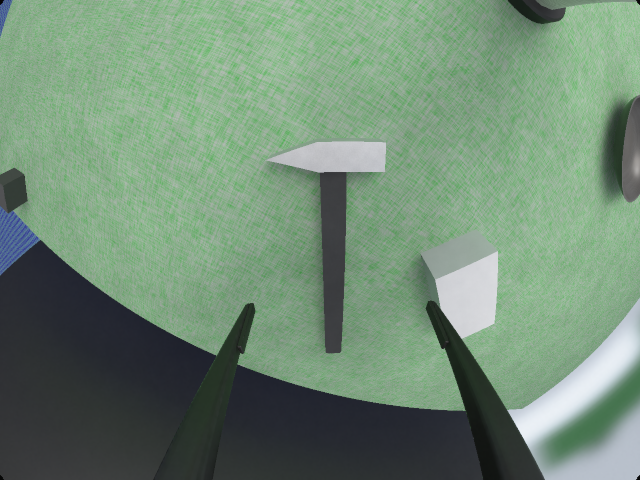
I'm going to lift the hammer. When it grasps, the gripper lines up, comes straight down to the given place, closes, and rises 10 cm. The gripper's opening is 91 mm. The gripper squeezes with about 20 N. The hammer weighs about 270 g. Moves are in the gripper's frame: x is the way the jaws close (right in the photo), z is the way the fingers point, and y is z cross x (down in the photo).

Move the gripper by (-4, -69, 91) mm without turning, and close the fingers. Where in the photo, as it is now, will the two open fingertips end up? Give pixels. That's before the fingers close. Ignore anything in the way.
(268, 142) and (393, 142)

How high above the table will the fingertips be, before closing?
9 mm

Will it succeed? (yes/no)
no

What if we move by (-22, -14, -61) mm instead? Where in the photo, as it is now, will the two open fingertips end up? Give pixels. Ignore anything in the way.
(159, 390) and (426, 405)

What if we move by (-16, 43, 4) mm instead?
(245, 346) and (384, 347)
